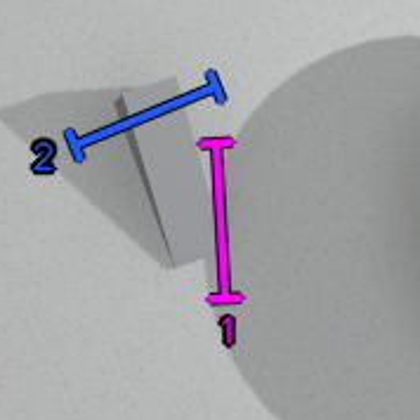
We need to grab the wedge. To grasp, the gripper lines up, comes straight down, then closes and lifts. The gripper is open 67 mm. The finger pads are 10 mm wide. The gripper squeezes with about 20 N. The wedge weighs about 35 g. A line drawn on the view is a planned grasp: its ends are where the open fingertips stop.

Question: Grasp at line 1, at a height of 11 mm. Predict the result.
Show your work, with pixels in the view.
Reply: Open fingertips: (216, 143) and (225, 298)
Way in: clear.
The fingers overlap it by 4 mm from their tips.
They only catch its edge, so the first finger pushes it aside.
Answer: A finger catches its edge, and pushes it aside.
